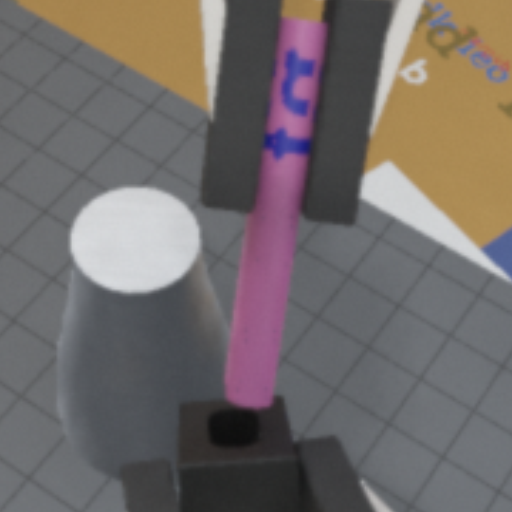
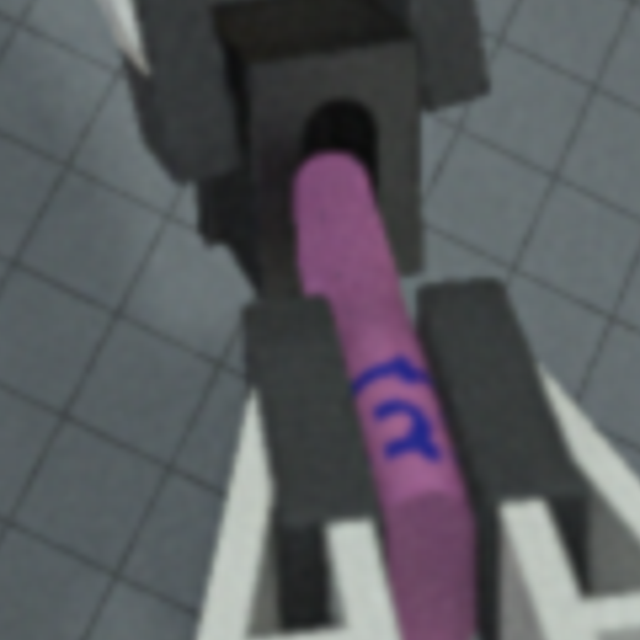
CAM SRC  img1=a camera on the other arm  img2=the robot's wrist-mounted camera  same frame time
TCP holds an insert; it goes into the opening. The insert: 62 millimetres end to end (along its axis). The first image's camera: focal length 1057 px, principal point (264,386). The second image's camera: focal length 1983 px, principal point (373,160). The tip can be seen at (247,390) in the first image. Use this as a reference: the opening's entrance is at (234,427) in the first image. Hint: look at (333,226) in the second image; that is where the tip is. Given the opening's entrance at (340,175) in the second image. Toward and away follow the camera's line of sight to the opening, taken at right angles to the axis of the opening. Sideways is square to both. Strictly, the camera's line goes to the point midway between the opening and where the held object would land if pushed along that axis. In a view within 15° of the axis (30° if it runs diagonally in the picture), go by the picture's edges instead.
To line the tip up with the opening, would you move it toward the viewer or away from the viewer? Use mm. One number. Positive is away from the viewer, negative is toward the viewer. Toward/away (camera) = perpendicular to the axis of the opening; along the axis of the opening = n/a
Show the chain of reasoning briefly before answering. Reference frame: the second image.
The second image: tip at (333,226), opening at (340,175)
The first image: tip at (247,390), opening at (234,427)
Let g be the gap along the axis, d the offset away from the second image's camera, and s the offset to the right in the second image
s ≈ -4.0 mm
In the second image it looks 3.8 mm out along the axis: 0.51 g + 0.86 d + 0.02 s = 3.8
In the first image it looks 6.3 mm out along the axis: 0.93 g + 0.32 d - 0.19 s = 6.3
Solving: g = 5.5 mm, d = 1.2 mm
Answer: -1.2
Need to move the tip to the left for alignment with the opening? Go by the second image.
No
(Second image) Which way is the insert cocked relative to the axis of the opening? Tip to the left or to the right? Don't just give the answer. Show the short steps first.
Tip at (333,226)
50 mm back along its center line: (405,496)
If it were straight, that would be at (513,472)
The difference has a component of 100.5 px to the left
At about 11.58 px/mm, that's 100.5 / 11.58 = 8.7 mm
Its tail end leans asin(8.7 / 50) = 10° that way, so its tip points to the right
Answer: Right
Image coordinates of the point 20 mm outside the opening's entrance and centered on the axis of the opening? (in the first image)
(226,316)
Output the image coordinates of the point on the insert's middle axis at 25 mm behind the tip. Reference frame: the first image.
(267,249)
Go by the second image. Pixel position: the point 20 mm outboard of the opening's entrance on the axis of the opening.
(402,255)
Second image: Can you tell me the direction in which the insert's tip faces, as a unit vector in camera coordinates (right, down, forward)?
[-0.14, -0.44, 0.89]
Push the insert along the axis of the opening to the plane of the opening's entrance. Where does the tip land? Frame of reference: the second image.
(317,205)
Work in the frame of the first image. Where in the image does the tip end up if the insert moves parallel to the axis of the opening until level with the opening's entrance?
(249,419)
